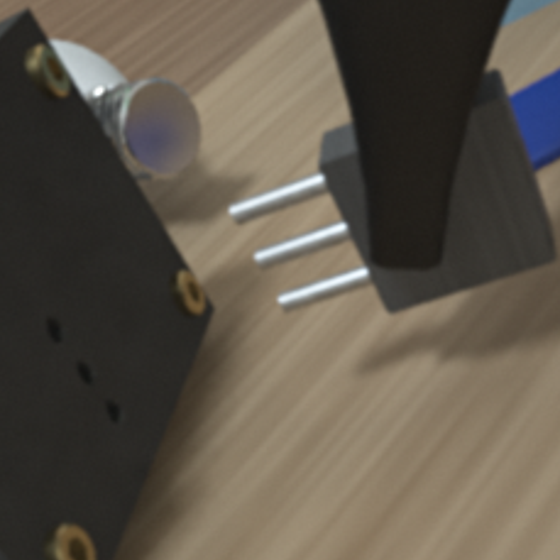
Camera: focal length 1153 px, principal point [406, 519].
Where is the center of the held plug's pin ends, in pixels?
[259, 260]
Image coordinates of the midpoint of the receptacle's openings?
[86, 371]
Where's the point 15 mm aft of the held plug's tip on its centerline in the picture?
[409, 208]
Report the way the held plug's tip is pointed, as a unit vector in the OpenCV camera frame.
[-0.93, 0.25, 0.26]
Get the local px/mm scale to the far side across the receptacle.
5.5
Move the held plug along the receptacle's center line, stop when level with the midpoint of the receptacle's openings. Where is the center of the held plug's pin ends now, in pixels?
[81, 326]
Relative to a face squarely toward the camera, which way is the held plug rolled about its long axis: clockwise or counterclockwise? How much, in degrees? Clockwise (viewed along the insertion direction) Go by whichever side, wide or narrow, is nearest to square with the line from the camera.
Counterclockwise, 27 degrees
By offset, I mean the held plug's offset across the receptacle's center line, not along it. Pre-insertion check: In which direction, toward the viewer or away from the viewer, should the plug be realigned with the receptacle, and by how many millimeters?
Toward the viewer, 2.4 mm
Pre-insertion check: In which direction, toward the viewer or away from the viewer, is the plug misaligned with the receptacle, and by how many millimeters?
Away from the viewer, 2.4 mm
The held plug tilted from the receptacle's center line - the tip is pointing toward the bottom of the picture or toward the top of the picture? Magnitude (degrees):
Up, 1 degree
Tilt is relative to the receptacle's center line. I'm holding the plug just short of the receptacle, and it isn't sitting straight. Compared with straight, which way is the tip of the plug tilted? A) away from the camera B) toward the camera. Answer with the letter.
B
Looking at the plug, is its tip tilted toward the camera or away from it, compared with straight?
toward
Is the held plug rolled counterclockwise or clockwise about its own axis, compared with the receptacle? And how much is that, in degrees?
Counterclockwise, 4 degrees
